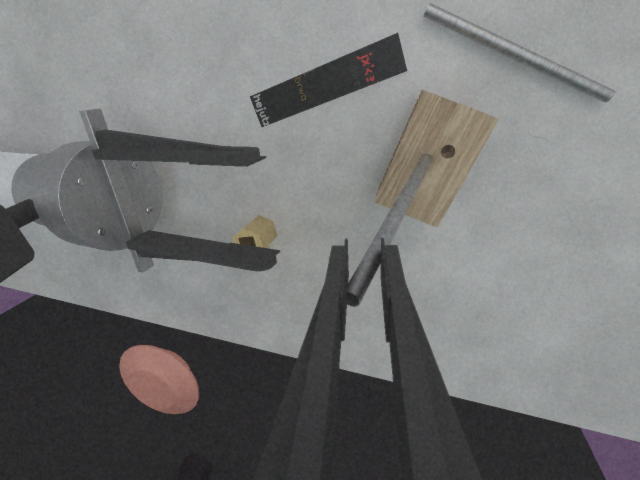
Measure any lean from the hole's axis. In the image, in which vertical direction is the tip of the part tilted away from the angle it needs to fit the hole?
Up
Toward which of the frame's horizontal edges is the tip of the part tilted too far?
Toward the top edge
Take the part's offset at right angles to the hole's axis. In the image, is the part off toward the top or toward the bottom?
Bottom
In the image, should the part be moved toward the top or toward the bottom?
Top
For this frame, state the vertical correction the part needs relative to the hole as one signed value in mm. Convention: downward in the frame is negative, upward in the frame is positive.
+3.3 mm
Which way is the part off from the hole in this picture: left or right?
left
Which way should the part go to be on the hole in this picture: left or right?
right
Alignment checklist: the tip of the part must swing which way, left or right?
left
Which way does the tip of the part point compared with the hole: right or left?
Right
